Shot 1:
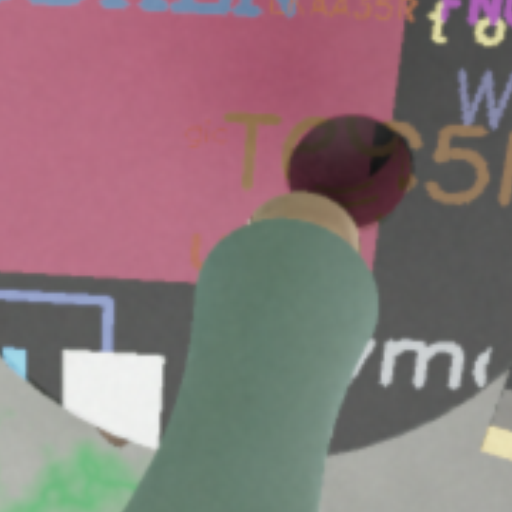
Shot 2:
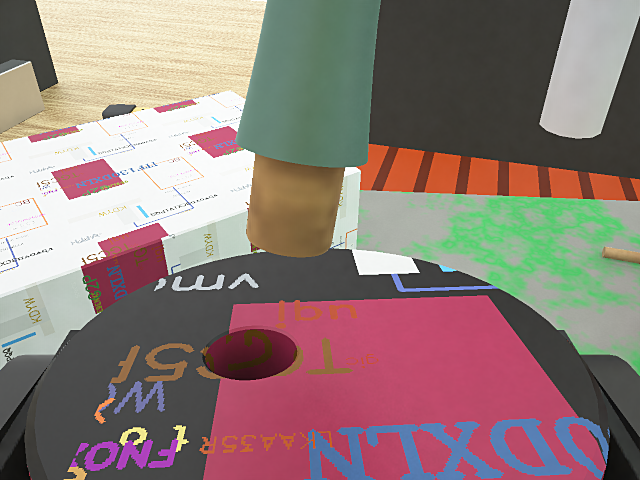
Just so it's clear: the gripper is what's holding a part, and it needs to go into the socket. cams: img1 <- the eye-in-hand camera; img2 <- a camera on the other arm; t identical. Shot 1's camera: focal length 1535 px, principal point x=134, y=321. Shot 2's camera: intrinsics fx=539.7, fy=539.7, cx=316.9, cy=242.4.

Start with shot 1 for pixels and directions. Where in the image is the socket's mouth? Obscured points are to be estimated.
x=349, y=174
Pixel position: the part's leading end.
x=302, y=244
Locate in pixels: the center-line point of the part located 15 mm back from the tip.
x=270, y=357
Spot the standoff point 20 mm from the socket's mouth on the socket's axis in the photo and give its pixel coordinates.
x=375, y=305
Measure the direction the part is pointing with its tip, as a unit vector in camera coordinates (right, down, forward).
[0.21, -0.47, 0.86]
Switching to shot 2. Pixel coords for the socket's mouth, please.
x=251, y=350
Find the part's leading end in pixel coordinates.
x=288, y=240
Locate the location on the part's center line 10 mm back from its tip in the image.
x=305, y=127
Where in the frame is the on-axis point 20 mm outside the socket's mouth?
x=238, y=140
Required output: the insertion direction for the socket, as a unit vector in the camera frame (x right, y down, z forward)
[0.01, 0.93, 0.38]
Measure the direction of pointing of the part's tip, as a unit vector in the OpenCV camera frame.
[-0.16, 0.92, 0.35]
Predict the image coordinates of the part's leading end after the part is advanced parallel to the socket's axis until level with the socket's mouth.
x=291, y=345
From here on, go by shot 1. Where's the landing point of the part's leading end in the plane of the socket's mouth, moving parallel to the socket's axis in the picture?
x=294, y=178
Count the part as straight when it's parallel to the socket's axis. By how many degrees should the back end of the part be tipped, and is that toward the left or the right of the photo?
9.4°, toward the right.
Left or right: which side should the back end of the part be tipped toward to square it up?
Right
